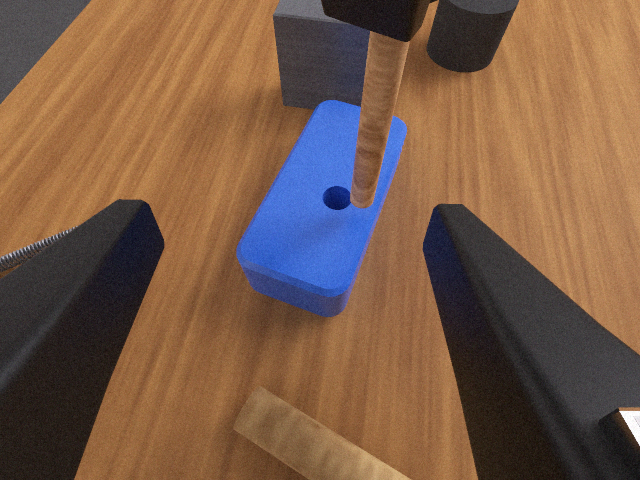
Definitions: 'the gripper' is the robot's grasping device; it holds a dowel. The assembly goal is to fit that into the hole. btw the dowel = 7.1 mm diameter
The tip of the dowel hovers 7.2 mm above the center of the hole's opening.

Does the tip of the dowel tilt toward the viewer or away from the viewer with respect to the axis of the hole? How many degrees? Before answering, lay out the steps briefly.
If it were straight, the dowel would be seen about 36° from end-on
It's seen about 36° from end-on
Its back end leans 36 - 36 = 0°
Final answer: 0°
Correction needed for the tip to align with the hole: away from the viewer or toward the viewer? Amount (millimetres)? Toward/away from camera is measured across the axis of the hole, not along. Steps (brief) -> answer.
Tip at (361, 198), hole at (337, 197)
Gap along the axis ≈ 7.2 mm
Pushed straight in, it lands at (359, 211)
Its miss has a component of 11.5 px toward the viewer
Scale that way ≈ 2.59 px/mm
Offset = 11.5 / 2.59 = 4.4 mm
Final answer: 4.4 mm away
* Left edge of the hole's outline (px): (322, 196)
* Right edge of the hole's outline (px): (351, 199)
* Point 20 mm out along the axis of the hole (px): (340, 154)
